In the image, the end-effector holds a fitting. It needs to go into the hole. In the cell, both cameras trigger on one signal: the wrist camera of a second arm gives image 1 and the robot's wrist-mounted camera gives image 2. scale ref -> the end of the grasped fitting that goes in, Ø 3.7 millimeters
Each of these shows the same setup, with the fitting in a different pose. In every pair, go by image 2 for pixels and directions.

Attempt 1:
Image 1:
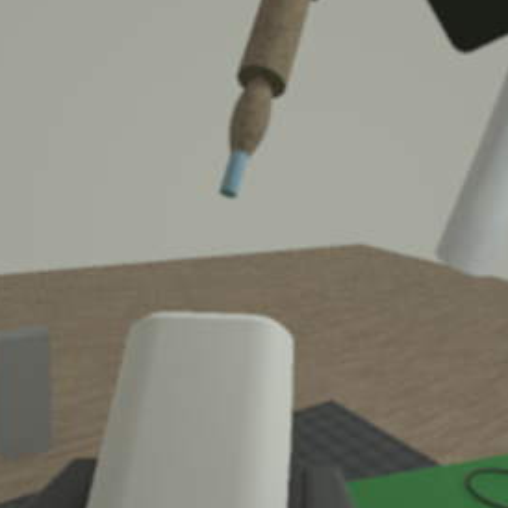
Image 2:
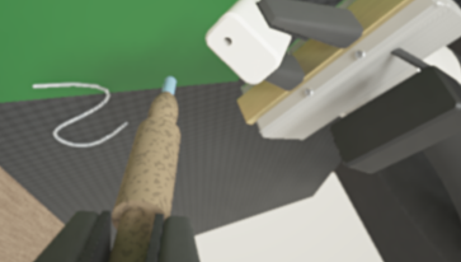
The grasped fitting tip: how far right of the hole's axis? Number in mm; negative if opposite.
-6.5
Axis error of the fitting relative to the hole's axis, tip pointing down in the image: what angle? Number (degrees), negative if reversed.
-1.2
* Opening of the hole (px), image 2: (227, 41)

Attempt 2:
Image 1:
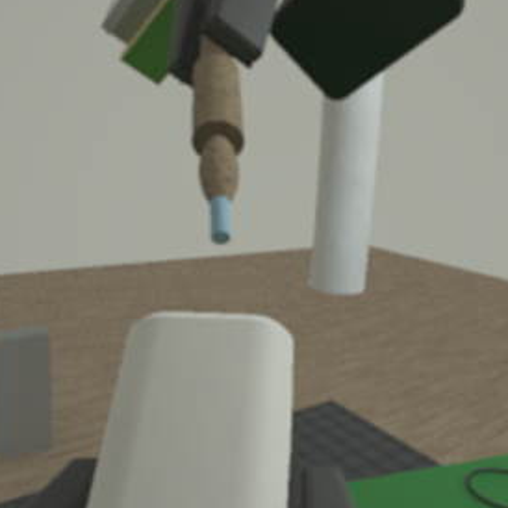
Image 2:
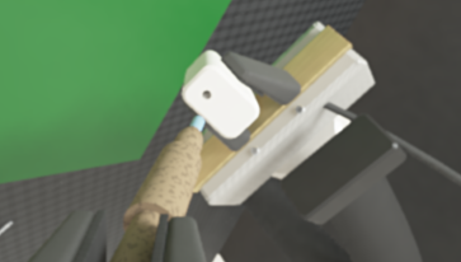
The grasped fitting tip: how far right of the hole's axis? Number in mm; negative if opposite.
-2.9
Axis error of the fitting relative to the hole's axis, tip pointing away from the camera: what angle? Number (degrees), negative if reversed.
-2.1
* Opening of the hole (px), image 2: (206, 94)
